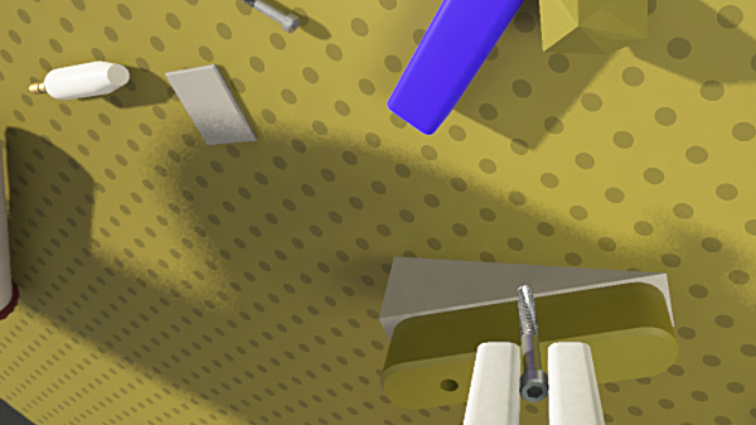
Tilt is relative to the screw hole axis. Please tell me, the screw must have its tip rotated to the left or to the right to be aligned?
To the right.
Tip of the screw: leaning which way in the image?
Left
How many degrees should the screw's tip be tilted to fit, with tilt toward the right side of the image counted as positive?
4°
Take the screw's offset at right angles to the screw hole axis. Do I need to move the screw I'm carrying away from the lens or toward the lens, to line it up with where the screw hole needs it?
I need to move it away from the lens.
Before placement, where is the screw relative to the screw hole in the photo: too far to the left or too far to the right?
It's too far to the right.
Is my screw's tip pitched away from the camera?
Yes.
